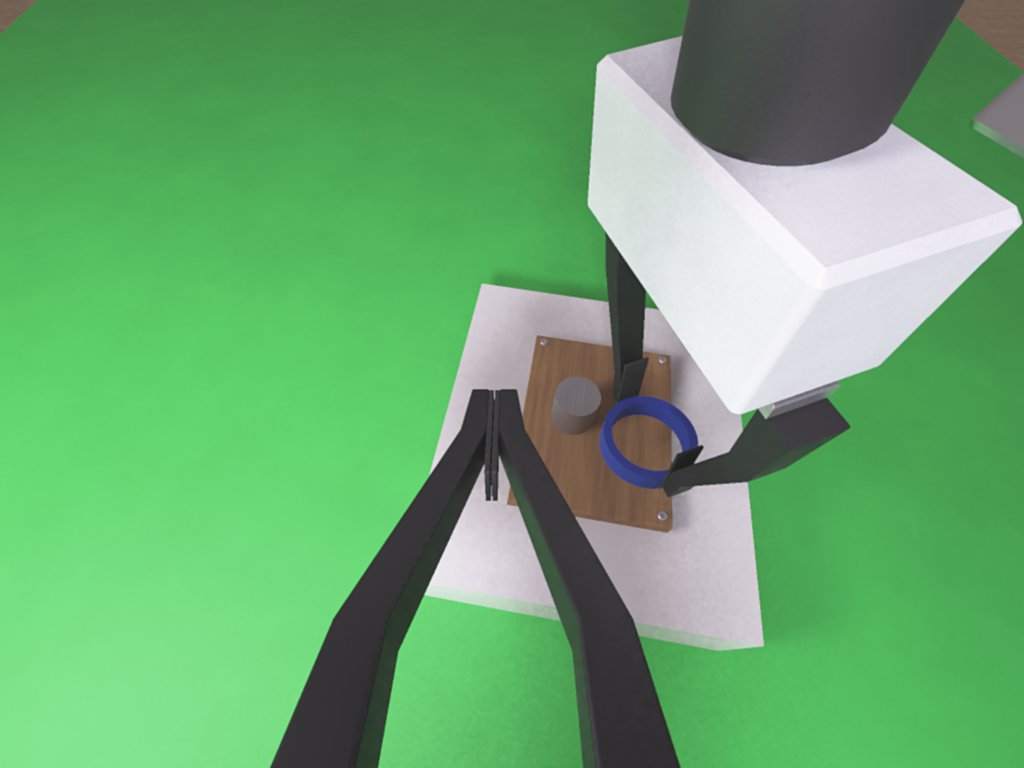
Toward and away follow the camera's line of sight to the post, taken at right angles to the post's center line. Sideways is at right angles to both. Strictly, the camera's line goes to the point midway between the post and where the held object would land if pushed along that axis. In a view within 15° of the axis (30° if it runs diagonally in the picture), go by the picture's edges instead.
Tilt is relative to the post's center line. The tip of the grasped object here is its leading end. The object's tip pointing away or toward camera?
toward
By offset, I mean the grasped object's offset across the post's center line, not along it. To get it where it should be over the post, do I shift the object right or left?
left
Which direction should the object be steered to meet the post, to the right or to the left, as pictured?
It should be steered to the left.
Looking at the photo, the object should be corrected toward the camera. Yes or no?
No
